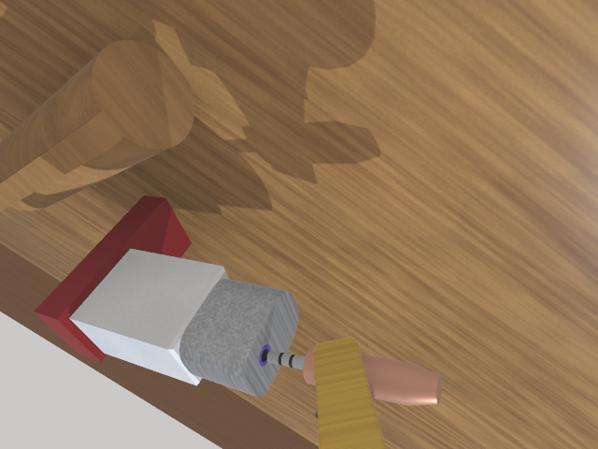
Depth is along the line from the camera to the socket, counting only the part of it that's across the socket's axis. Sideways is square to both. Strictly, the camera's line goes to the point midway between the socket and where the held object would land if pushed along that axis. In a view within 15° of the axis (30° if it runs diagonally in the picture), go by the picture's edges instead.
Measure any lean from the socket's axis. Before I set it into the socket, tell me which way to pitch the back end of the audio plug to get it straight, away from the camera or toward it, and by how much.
Away from the camera by 4°
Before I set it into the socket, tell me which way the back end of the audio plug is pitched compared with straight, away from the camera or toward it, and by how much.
Toward the camera by 4°
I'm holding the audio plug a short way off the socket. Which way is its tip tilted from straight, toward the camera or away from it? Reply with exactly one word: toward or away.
away
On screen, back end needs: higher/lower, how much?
Lower, 4°
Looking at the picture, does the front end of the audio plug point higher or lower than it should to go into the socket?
lower
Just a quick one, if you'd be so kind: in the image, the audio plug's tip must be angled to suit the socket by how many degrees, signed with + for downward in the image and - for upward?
-4°
